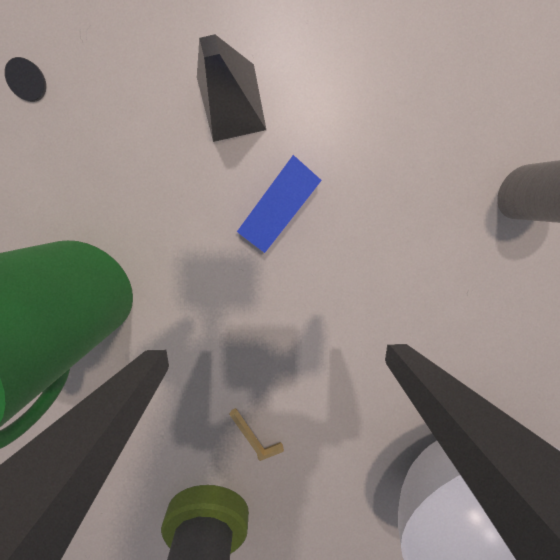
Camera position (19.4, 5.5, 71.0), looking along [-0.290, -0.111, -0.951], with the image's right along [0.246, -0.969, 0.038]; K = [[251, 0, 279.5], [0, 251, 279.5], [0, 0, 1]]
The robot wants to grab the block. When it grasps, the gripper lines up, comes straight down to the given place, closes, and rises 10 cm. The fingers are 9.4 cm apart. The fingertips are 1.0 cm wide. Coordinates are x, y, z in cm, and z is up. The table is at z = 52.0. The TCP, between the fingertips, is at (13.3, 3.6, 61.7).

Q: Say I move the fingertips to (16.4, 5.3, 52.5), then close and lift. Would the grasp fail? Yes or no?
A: Yes

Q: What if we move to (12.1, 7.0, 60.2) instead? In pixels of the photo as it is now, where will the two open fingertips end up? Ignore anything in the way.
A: (104, 347) and (301, 342)

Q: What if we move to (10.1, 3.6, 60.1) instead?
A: (172, 389) and (350, 384)
